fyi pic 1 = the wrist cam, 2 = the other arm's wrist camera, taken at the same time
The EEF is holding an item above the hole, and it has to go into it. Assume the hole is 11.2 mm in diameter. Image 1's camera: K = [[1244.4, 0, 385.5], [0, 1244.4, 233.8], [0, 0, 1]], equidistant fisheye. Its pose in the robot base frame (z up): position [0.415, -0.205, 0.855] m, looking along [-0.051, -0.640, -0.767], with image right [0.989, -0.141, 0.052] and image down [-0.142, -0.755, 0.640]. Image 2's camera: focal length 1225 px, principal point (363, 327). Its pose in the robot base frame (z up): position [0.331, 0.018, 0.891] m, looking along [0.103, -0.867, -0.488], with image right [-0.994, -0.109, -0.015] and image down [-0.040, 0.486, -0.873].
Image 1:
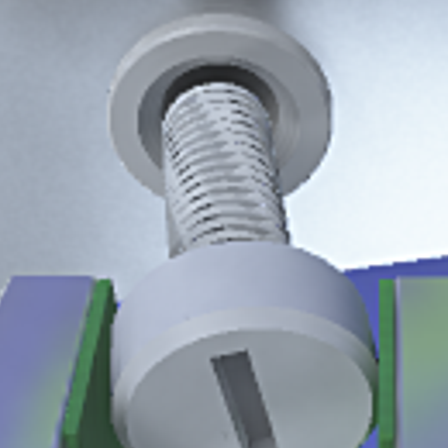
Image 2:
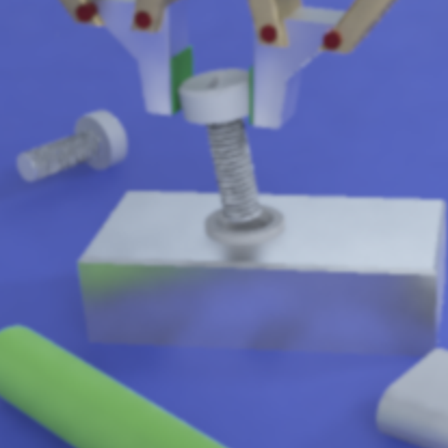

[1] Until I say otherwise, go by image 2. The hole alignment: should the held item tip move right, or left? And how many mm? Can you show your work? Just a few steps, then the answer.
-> Tip at (242, 214), hole at (244, 219)
Gap along the axis ≈ 1.9 mm
Pushed straight in, it lands at (243, 221)
Its miss has a component of 1.7 px left
Scale that way ≈ 3.87 px/mm
Offset = 1.7 / 3.87 = 0.4 mm
Answer: right, 0.4 mm
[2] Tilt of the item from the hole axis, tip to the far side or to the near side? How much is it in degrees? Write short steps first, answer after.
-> Tip at (242, 214)
30 mm back along its center line: (220, 103)
If it were straight, that would be at (234, 103)
The difference has a component of 1.2 px to the far side
At about 1.31 px/mm, that's 1.2 / 1.31 = 0.9 mm
Its rear end leans asin(0.9 / 30) = 2° that way, so its tip points to the near side
Answer: near side, 2°
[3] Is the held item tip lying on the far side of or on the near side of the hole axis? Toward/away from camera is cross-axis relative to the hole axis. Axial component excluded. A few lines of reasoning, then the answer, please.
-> Image 2: tip at (242, 214), hole at (244, 219)
Image 1: tip at (216, 126), hole at (218, 126)
Let g be the gap along the axis, d the offset away from image 2's camera, and s the offset to the right in image 2
s ≈ -0.4 mm
In image 2 it looks 1.3 mm out along the axis: 0.91 g + 0.41 d = 1.3
In image 1 it looks -0.2 mm across the axis (right is positive): 0.5 d - 0.87 s = -0.2
Solving: g = 1.9 mm, d = -1.1 mm
Answer: near side
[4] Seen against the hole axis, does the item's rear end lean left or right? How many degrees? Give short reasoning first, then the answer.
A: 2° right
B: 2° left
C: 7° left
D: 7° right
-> Tip at (242, 214)
30 mm back along its center line: (220, 103)
If it were straight, that would be at (234, 103)
The difference has a component of 13.9 px left
At about 4.07 px/mm, that's 13.9 / 4.07 = 3.4 mm
Its rear end leans asin(3.4 / 30) = 7° that way, so its tip points right
Answer: C
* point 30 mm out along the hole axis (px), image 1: (198, 358)
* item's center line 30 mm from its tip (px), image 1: (242, 358)
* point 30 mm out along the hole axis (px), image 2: (237, 109)
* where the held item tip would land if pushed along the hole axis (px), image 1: (217, 114)
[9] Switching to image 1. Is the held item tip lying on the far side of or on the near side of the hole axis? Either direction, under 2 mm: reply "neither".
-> neither
